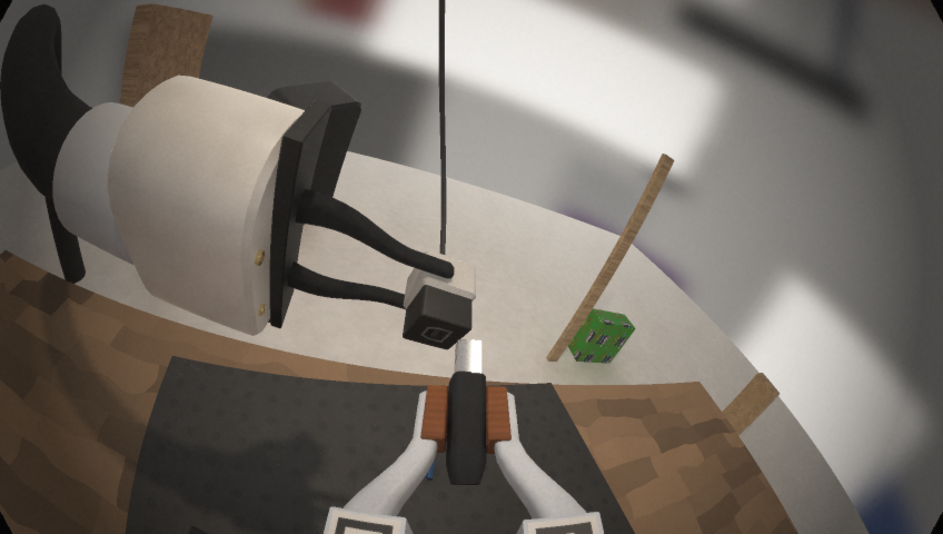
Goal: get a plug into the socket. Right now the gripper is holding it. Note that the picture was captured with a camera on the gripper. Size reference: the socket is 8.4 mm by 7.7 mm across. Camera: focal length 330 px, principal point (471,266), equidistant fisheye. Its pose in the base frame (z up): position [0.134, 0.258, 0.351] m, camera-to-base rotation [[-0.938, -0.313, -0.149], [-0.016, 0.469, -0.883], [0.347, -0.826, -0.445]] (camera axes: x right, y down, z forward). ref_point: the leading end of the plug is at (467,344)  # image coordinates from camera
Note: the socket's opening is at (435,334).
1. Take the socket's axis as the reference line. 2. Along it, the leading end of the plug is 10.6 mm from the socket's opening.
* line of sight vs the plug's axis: 63°
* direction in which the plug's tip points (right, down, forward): [0.01, -0.76, 0.64]
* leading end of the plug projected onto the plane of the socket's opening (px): (468,317)
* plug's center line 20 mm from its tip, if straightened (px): (466,403)
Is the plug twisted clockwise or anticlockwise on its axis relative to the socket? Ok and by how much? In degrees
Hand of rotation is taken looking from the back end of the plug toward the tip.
17° anticlockwise
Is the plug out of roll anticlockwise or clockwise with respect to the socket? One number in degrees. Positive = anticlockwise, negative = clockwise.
17
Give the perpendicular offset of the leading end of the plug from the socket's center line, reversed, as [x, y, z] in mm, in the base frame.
[7.5, -4.7, -15.5]
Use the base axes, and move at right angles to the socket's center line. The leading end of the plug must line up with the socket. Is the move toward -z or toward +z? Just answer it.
-z
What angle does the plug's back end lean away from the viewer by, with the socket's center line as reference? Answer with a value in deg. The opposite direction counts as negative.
0
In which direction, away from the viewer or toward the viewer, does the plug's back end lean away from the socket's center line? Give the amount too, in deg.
0°
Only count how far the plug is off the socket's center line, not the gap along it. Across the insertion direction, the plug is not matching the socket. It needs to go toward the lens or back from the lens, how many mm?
Back from the lens, 13.8 mm.
